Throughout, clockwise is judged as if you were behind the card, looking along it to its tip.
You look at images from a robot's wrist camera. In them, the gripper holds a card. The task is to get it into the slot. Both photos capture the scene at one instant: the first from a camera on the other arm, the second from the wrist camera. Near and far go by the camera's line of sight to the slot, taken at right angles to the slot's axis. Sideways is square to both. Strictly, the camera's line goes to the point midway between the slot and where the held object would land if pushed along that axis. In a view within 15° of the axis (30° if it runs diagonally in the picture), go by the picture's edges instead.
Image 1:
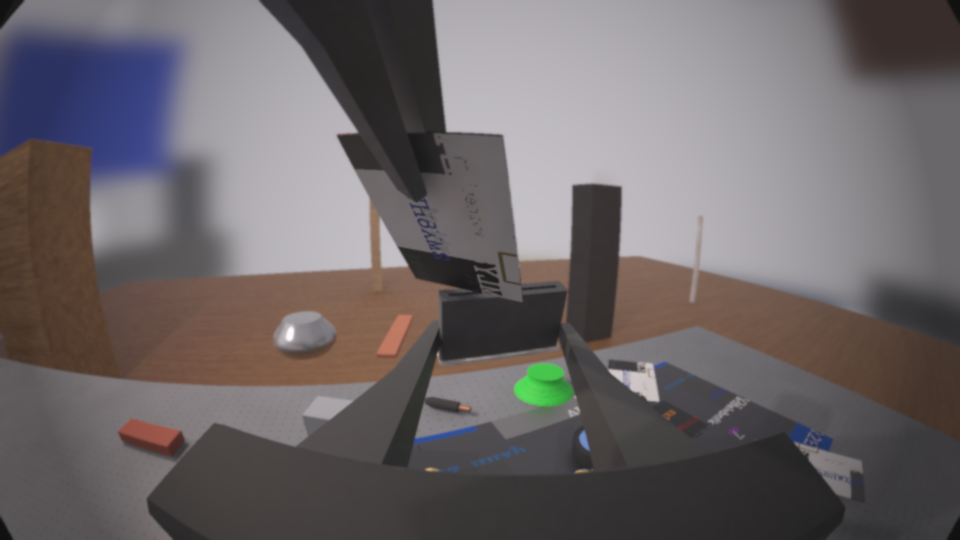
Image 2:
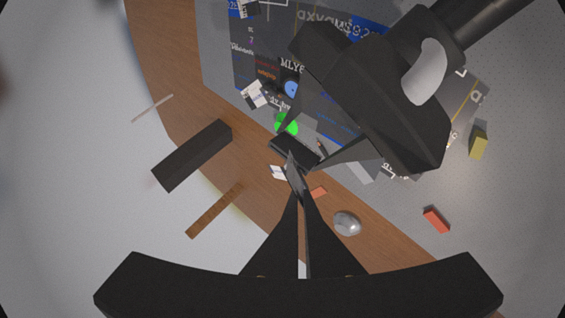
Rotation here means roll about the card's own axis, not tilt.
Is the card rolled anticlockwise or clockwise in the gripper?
anticlockwise

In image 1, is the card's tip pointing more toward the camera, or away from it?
away
